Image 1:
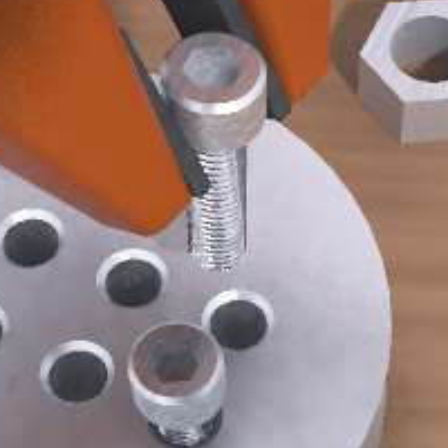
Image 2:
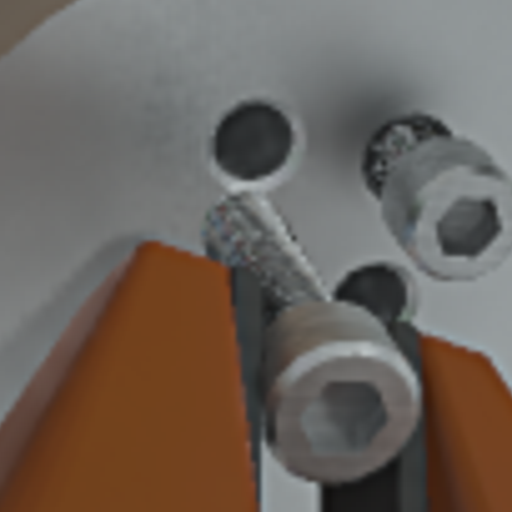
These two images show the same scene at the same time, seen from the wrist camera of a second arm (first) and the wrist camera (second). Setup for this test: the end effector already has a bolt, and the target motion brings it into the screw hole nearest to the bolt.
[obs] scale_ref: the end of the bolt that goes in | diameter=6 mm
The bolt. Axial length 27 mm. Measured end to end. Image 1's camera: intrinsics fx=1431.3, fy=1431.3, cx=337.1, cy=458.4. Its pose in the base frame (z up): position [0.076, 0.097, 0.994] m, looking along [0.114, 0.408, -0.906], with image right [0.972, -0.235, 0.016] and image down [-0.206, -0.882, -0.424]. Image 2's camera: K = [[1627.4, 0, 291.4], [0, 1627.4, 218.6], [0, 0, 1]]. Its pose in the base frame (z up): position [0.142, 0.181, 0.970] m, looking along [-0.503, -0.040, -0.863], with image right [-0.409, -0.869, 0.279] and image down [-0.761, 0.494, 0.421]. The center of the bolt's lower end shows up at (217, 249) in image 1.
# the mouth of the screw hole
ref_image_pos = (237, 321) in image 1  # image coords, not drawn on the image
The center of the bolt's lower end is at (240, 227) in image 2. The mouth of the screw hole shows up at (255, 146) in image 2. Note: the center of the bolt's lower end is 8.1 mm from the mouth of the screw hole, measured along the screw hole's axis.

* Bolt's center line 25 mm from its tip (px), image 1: (213, 84)
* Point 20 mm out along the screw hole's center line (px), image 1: (228, 213)
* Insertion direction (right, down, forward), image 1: [-0.02, 0.42, 0.91]
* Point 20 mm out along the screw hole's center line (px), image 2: (336, 265)
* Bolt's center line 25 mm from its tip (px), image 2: (334, 400)
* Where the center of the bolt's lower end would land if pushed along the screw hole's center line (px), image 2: (213, 182)
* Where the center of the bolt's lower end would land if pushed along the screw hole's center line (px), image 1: (222, 291)

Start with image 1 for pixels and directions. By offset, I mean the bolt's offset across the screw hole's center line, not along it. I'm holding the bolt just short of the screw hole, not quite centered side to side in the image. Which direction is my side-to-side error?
Leftward.

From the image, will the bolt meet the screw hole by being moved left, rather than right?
No

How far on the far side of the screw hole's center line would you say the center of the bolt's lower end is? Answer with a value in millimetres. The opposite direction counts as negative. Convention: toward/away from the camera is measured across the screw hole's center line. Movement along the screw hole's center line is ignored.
3.9

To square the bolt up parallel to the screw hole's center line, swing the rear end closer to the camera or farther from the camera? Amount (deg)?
Closer, 1 degree

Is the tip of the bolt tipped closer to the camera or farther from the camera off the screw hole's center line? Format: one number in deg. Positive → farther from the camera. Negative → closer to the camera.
-1

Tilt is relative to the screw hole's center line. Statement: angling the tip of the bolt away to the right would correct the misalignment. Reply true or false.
true
